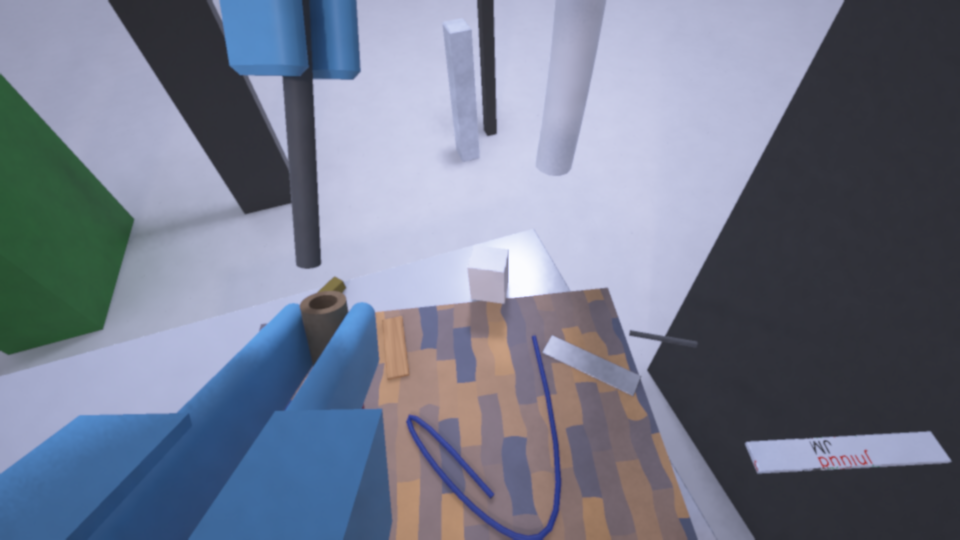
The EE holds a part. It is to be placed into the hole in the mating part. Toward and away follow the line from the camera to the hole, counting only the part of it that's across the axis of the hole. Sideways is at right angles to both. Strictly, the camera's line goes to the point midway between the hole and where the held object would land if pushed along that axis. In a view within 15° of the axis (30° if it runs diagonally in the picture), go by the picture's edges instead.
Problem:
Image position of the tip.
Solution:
(308, 263)
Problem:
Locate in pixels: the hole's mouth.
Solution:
(323, 301)
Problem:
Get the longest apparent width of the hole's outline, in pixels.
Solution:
30
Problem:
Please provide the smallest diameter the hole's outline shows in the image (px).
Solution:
14
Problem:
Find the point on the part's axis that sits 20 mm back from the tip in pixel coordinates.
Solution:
(303, 181)
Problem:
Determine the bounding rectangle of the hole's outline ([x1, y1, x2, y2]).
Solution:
[308, 294, 337, 309]
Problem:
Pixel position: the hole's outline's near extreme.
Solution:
(324, 308)
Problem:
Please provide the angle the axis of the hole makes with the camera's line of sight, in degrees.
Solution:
60.4
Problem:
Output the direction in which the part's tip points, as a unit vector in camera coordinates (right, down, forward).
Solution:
[-0.11, 0.90, 0.42]
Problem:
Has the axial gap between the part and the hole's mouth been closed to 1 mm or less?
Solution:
No
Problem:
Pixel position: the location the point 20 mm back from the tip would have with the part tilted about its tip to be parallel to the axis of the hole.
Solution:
(292, 182)
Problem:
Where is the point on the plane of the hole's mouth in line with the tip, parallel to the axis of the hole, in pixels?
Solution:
(316, 302)
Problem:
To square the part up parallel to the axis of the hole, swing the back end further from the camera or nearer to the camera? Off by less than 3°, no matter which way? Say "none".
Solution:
none
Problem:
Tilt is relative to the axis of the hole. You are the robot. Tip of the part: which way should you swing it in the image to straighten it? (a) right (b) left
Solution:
a
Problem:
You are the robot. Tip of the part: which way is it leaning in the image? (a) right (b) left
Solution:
b
